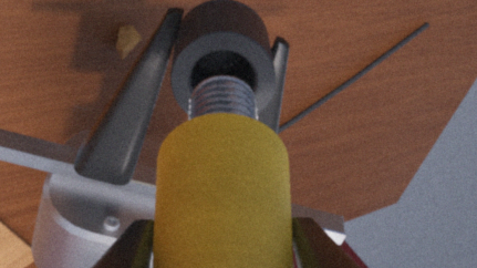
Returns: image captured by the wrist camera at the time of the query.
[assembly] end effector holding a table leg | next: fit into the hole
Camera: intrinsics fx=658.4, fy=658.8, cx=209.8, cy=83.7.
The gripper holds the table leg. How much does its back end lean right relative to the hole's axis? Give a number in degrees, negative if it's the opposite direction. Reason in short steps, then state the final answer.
Tip at (222, 101)
30 mm back along its center line: (222, 189)
If it were straight, that would be at (224, 172)
The difference has a component of 2.3 px left
At about 5.04 px/mm, that's 2.3 / 5.04 = 0.5 mm
Its back end leans asin(0.5 / 30) = 1° that way, so its tip points right
Final answer: -1
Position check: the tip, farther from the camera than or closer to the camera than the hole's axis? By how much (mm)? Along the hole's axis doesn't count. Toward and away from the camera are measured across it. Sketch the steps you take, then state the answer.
Tip at (222, 101), hole at (223, 81)
Gap along the axis ≈ 19.4 mm
Pushed straight in, it lands at (221, 66)
Its miss has a component of 14.3 px closer to the camera
Scale that way ≈ 3.4 px/mm
Offset = 14.3 / 3.4 = 4.2 mm
Final answer: Closer, 4.2 mm
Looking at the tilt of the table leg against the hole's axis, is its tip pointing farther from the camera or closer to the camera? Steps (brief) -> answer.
If it were straight, the table leg would be seen about 28° from end-on
It's seen about 36° from end-on
Its back end leans 36 - 28 = 8° farther from the camera, so its tip points closer to the camera
Final answer: Closer
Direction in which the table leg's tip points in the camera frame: [0.02, -0.57, 0.82]
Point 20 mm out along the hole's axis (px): (224, 118)
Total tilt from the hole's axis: 8°
